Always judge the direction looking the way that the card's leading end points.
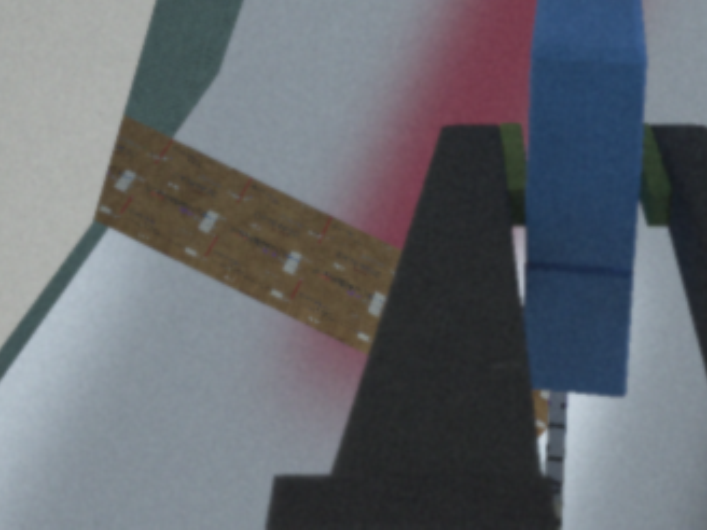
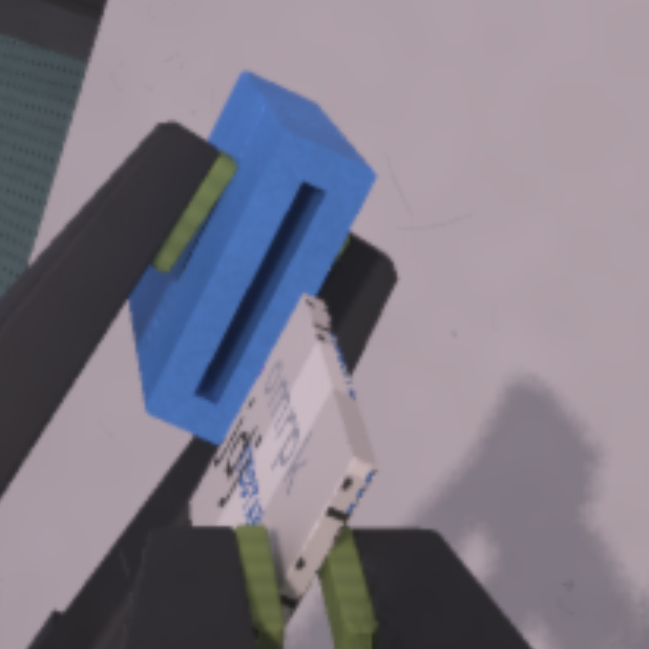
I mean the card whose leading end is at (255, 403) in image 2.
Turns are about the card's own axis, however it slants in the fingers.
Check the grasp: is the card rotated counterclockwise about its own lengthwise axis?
No
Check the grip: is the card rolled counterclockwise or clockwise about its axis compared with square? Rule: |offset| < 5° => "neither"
Clockwise
